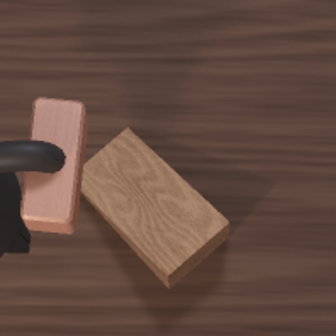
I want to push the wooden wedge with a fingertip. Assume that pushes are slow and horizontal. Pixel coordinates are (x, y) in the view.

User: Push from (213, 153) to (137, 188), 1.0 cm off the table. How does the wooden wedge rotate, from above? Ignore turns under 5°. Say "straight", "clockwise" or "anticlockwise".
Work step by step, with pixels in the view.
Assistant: In the view, it goes mostly left.
The center of mass is at (162, 218).
The push's line passes above the center of mass.
Pushing left, above the center of mass, turns it counterclockwise.
Answer: anticlockwise
